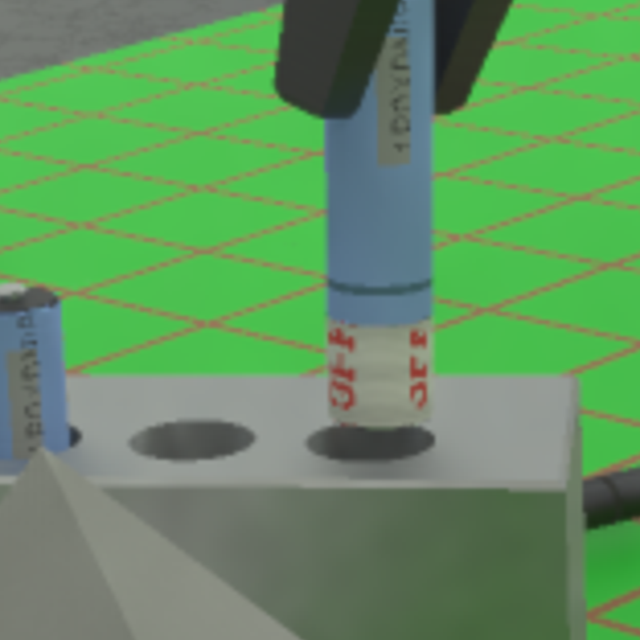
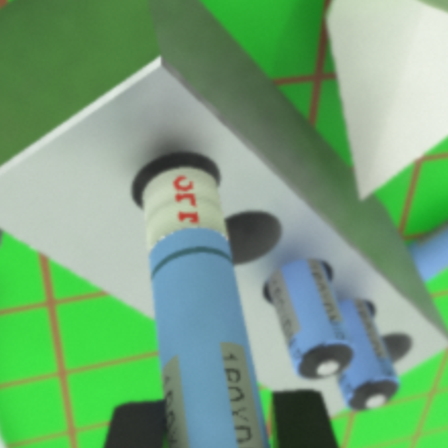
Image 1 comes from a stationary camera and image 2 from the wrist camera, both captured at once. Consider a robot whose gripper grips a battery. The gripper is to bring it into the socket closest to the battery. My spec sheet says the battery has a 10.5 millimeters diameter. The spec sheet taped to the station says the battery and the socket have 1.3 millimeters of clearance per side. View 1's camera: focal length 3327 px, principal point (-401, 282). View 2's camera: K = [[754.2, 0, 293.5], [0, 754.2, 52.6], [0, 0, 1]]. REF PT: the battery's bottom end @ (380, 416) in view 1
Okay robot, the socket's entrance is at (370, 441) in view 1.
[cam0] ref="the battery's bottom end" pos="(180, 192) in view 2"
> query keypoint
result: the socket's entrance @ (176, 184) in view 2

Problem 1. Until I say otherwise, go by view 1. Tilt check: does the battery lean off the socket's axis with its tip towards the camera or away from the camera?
Towards

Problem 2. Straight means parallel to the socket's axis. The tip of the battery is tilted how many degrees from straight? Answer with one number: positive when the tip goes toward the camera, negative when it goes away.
+3°

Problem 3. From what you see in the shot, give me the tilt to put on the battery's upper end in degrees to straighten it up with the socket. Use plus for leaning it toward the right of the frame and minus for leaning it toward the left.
-2°

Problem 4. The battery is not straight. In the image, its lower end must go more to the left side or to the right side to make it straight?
right

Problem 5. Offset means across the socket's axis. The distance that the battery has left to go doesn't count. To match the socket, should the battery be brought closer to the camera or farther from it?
Farther

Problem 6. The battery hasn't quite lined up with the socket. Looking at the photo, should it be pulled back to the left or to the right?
It should be pulled back to the left.

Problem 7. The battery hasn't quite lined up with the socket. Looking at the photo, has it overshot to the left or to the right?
It has overshot to the right.
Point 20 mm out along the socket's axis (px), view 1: (362, 253)
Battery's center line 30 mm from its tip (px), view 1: (378, 127)
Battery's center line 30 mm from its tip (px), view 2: (211, 392)
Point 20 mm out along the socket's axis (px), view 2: (203, 299)
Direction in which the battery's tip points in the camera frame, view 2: [-0.23, -0.60, 0.77]
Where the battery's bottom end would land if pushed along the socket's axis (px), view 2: (176, 177)
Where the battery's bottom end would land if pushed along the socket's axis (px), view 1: (381, 444)
